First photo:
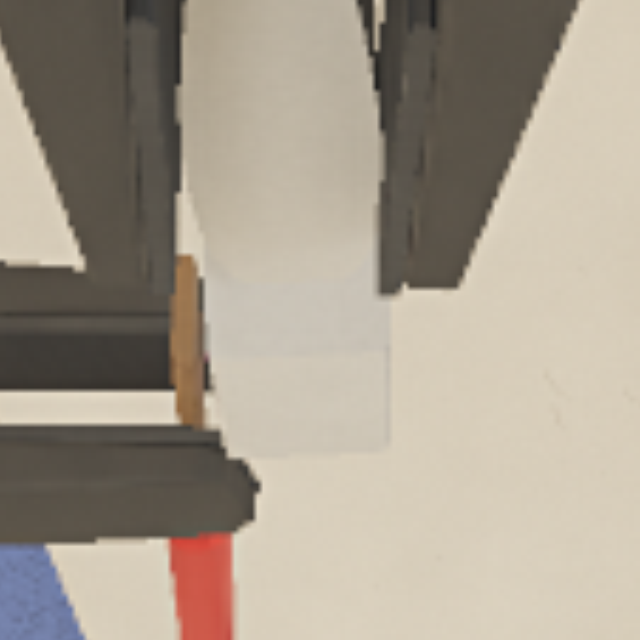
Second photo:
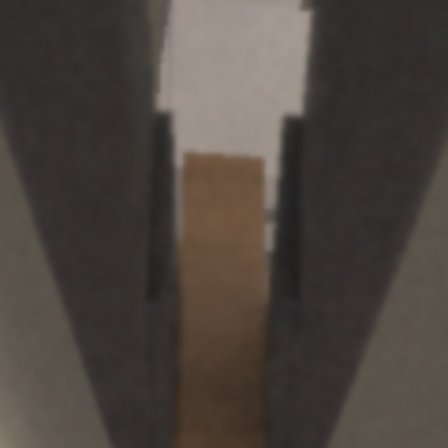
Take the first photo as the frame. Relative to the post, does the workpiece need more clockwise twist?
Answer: Yes.
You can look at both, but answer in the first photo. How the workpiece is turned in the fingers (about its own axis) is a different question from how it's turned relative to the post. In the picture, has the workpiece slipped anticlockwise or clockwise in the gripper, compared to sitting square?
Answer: anticlockwise
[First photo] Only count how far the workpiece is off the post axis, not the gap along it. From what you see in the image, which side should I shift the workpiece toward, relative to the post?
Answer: The left
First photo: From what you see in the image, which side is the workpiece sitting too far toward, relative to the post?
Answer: The right
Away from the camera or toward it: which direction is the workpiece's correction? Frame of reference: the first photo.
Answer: Away from the camera.
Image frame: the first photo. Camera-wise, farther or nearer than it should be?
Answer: Nearer
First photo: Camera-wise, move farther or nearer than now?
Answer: Farther
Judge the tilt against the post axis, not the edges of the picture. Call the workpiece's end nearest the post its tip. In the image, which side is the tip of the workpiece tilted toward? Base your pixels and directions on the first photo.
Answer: Right
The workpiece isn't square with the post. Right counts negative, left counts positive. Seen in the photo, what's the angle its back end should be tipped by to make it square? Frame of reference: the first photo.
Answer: -3°
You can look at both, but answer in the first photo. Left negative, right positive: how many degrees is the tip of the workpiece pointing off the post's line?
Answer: 3°
